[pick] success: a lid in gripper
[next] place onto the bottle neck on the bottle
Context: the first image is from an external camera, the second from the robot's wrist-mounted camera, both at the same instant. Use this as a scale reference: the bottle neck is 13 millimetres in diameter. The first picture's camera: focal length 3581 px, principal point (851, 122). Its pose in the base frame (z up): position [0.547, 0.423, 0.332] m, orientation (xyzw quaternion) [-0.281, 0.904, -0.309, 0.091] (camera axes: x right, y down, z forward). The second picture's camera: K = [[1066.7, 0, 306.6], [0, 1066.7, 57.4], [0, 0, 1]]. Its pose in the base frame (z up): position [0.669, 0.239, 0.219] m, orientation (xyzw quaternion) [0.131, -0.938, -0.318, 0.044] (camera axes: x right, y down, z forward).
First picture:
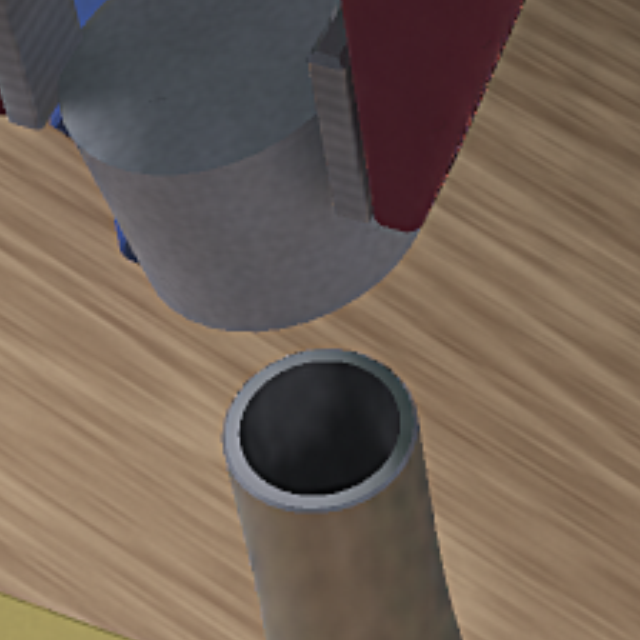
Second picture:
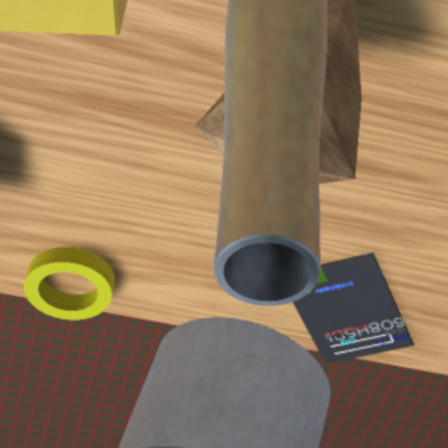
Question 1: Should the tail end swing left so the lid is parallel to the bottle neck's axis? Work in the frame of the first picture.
No
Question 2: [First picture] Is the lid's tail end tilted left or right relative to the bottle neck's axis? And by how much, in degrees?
10° left
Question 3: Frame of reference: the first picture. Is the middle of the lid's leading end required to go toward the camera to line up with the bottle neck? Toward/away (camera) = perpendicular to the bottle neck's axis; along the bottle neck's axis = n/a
Yes
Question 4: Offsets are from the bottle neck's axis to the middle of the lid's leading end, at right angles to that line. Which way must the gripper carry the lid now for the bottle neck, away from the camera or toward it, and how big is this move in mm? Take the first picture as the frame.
Toward the camera, 4 mm.
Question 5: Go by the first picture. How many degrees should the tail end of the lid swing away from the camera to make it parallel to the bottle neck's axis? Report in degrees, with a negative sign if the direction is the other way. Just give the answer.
-7
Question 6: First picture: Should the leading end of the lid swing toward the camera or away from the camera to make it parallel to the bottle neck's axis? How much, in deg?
7° away
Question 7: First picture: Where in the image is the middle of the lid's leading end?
(287, 216)
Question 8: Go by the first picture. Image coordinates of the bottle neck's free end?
(319, 427)
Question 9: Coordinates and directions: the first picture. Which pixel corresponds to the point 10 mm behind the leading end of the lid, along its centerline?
(236, 112)
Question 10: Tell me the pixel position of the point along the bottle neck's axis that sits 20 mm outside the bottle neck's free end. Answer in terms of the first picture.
(284, 251)
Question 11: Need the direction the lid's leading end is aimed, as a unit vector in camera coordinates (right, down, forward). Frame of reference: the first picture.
[0.19, 0.66, 0.73]
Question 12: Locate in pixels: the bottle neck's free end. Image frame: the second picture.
(267, 272)
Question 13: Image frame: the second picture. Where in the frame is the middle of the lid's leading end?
(243, 374)
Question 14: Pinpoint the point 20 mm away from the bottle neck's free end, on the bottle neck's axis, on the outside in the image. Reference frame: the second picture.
(261, 417)
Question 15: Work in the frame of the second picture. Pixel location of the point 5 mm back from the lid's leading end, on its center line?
(230, 415)
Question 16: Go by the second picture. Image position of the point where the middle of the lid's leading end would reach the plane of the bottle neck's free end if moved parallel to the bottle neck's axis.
(250, 250)
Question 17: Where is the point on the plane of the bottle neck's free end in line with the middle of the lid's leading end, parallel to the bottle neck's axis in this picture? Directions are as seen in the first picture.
(318, 371)
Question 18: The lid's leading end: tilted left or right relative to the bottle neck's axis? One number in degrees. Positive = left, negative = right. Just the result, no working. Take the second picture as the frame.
-12
